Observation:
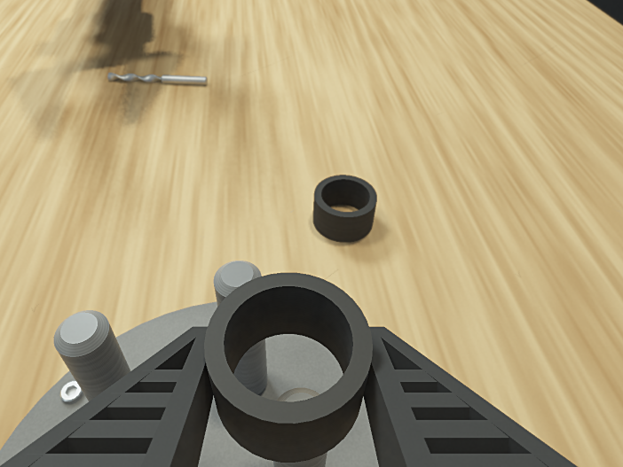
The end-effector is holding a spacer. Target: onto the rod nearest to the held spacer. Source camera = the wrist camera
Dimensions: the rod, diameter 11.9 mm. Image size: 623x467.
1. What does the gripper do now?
Shift the spacer 3.8 mm to the near side. Then slide it straight on.
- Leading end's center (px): (288, 384)
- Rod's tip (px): (301, 412)
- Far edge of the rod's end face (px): (302, 392)
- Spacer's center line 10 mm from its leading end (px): (288, 357)
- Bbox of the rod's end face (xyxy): [281, 392, 322, 433]
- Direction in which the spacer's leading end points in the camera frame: [0.00, 0.73, 0.68]
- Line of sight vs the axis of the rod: 23°
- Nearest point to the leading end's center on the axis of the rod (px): (302, 403)
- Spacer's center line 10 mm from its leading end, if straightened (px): (288, 357)
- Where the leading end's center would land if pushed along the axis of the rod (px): (288, 392)
